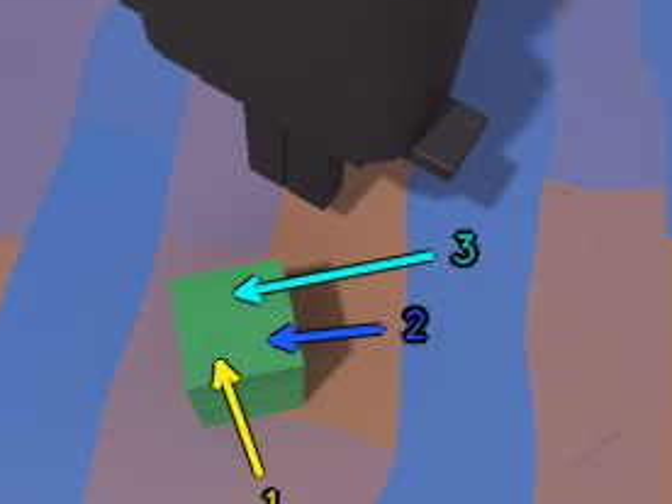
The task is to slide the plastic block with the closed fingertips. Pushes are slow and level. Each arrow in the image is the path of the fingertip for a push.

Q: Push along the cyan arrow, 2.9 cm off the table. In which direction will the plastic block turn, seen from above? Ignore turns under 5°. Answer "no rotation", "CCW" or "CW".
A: CCW
